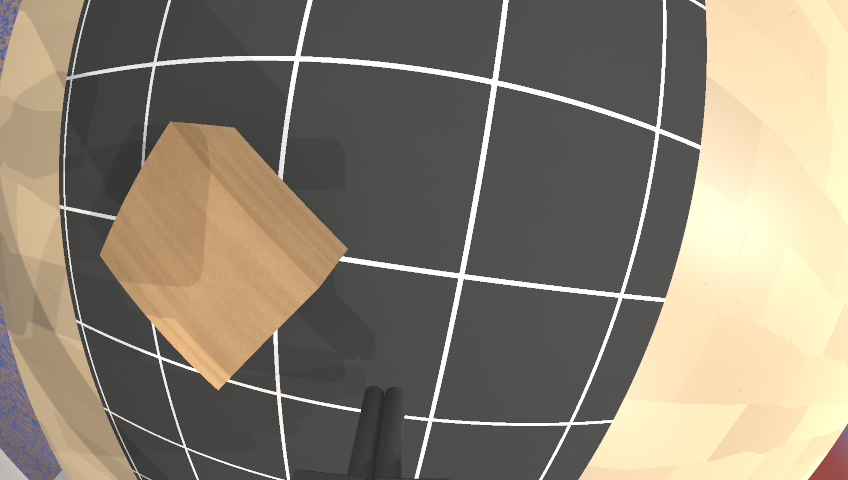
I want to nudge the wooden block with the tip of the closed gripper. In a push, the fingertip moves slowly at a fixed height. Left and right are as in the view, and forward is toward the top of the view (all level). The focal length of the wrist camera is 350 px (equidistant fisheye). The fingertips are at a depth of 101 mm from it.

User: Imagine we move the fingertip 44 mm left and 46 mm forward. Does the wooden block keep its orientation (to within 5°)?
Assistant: Yes

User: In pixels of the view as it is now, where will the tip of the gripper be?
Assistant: [227, 259]

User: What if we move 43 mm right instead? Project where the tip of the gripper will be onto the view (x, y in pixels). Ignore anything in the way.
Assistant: [519, 395]

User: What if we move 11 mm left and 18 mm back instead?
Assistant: [356, 436]
